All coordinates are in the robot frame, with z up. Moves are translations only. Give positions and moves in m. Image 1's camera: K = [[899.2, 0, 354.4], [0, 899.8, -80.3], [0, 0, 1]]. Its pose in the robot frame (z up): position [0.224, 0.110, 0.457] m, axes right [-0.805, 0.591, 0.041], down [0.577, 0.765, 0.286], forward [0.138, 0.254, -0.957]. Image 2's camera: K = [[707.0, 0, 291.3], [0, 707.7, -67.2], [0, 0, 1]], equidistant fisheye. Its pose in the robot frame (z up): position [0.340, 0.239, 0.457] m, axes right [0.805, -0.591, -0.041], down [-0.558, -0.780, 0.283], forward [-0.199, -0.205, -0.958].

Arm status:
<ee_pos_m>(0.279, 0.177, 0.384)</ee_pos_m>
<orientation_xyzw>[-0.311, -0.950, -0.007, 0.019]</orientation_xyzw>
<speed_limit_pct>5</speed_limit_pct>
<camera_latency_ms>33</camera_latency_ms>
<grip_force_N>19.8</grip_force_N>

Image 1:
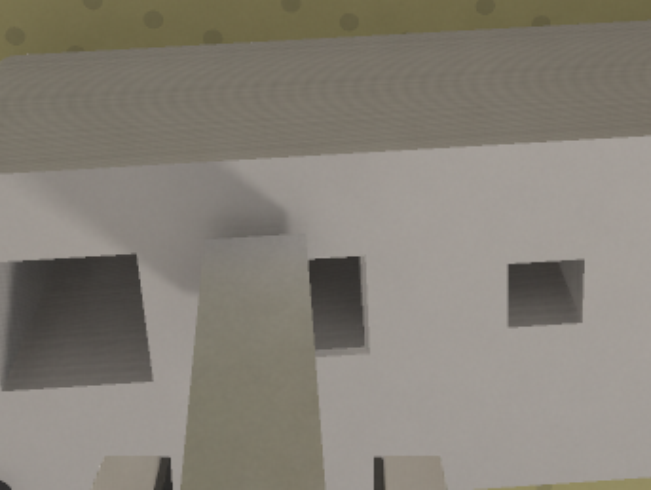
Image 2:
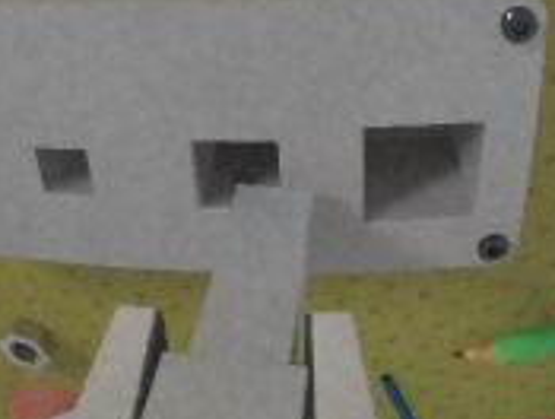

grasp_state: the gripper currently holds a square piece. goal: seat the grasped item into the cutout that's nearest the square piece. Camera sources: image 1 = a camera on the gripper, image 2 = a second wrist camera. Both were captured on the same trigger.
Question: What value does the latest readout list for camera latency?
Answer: 33 ms
